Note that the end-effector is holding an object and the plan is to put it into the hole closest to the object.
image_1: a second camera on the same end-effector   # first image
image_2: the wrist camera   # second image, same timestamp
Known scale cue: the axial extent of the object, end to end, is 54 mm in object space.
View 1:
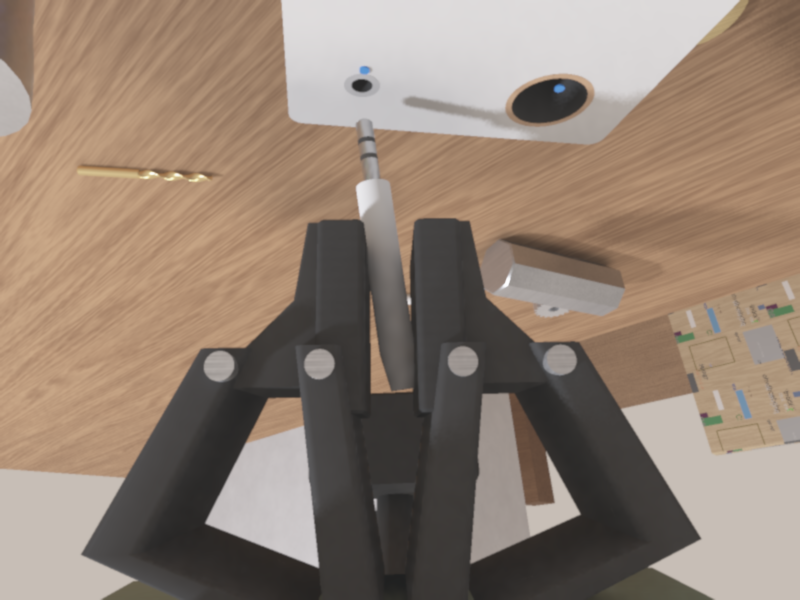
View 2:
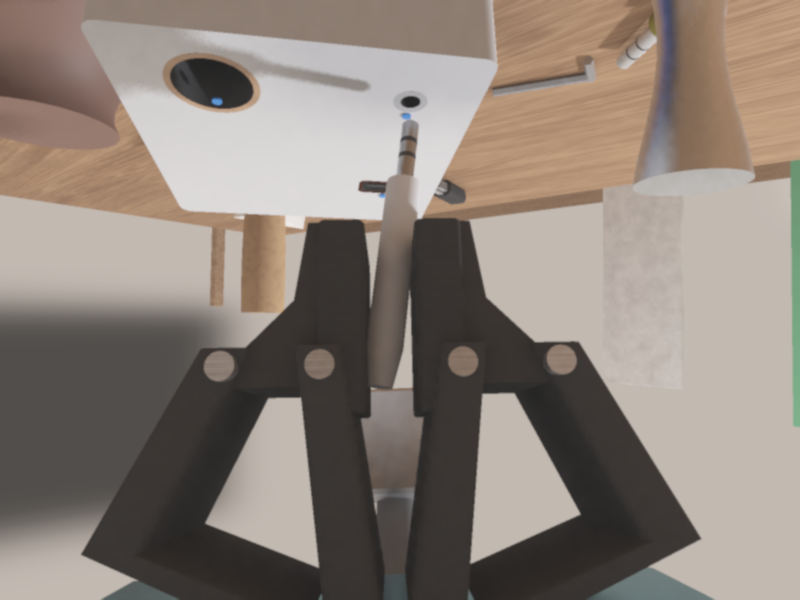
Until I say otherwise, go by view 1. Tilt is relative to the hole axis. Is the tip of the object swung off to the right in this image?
No.
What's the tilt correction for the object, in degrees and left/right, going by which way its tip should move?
7° right
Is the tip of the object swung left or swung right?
It's swung left.
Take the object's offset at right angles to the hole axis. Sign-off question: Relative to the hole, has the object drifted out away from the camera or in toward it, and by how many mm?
Out away from the camera, 2.3 mm
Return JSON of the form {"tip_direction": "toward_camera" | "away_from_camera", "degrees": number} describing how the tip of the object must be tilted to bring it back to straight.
{"tip_direction": "away_from_camera", "degrees": 3}
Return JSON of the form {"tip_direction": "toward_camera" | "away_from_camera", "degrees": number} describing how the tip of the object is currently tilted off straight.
{"tip_direction": "toward_camera", "degrees": 3}
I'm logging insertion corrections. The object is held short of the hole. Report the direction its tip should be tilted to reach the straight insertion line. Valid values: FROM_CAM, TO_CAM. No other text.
FROM_CAM
